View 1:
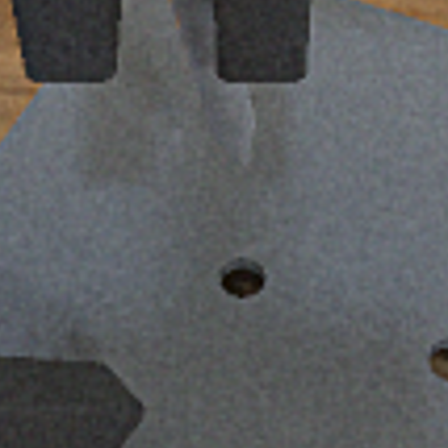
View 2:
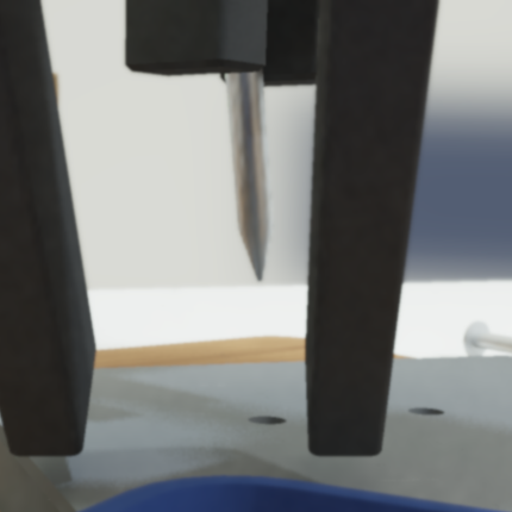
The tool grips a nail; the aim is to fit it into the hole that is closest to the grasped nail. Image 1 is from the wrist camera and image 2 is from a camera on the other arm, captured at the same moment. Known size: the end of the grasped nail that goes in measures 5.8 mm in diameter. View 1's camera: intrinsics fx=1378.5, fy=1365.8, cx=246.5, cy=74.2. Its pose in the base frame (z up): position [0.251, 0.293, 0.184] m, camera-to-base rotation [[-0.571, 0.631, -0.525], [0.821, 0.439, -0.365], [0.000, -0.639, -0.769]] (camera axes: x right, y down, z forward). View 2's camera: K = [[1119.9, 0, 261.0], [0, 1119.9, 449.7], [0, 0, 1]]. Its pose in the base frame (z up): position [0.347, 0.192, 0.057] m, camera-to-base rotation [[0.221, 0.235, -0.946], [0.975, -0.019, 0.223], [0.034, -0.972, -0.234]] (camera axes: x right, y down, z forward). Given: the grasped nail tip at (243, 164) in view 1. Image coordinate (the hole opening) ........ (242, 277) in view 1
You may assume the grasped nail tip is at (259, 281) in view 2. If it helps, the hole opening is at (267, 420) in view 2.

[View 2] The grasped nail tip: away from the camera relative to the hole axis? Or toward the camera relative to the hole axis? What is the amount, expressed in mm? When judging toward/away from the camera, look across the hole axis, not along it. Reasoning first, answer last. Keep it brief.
View 2: tip at (259, 281), hole at (267, 420)
View 1: tip at (243, 164), hole at (242, 277)
Let g be the gap along the axis, d the offset away from view 2's camera, and s the offset to the right in view 2
s ≈ -2.0 mm
In view 2 it looks 22.7 mm out along the axis: 0.98 g + 0.21 d = 22.7
In view 1 it looks 0.3 mm across the axis (right is positive): 0.75 d + 0.66 s = 0.3
Solving: g = 22.7 mm, d = 2.2 mm
=> Away, 2.2 mm
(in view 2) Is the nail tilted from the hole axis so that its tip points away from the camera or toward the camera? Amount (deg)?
Away, 7 degrees
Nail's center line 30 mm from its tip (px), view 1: (199, 9)
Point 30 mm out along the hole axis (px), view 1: (241, 149)
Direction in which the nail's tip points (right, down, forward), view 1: [0.16, 0.63, 0.76]
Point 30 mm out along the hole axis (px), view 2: (273, 237)
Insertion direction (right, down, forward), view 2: [-0.03, 0.97, 0.23]
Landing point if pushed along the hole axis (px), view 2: (255, 417)
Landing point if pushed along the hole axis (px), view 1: (244, 259)
